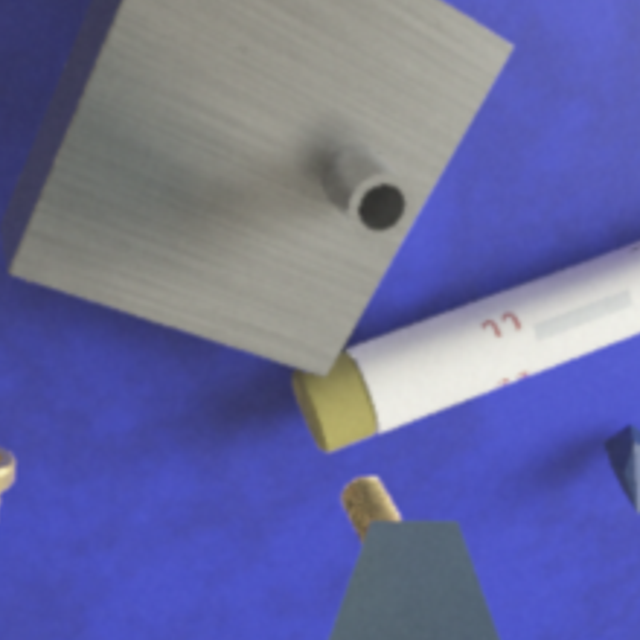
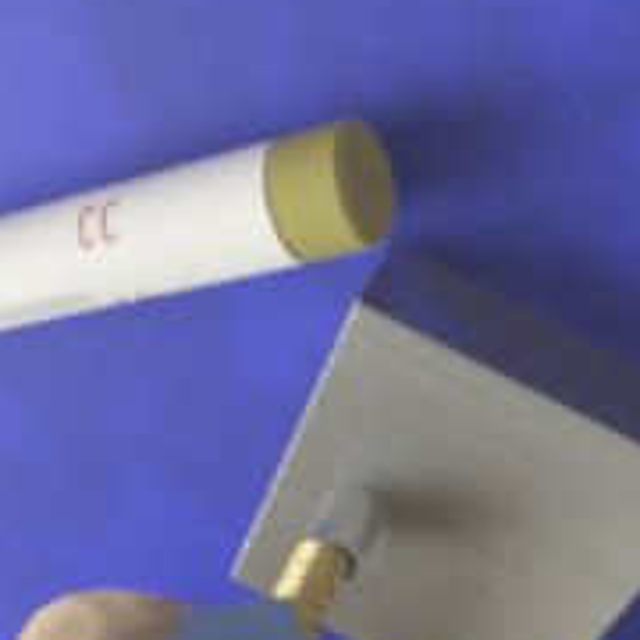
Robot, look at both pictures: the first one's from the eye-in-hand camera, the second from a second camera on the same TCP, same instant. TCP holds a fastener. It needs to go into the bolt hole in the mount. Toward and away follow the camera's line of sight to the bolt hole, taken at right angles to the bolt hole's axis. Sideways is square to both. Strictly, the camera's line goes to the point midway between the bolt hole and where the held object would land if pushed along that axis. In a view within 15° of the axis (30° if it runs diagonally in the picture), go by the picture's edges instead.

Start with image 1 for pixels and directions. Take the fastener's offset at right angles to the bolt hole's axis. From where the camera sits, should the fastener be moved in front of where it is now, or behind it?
in front
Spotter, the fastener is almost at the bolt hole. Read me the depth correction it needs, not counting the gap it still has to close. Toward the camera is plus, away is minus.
+17 mm
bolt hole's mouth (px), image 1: (381,207)
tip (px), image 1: (361,492)
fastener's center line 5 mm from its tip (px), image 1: (373,516)
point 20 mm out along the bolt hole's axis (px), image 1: (436,268)
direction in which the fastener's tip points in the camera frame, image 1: [-0.36, -0.57, 0.74]
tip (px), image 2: (321,560)
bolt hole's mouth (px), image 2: (333,562)
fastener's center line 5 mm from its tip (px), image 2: (306,590)
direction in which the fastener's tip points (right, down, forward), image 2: [0.35, -0.61, 0.71]
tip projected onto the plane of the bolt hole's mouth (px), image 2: (397,410)
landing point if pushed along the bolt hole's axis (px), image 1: (298,381)
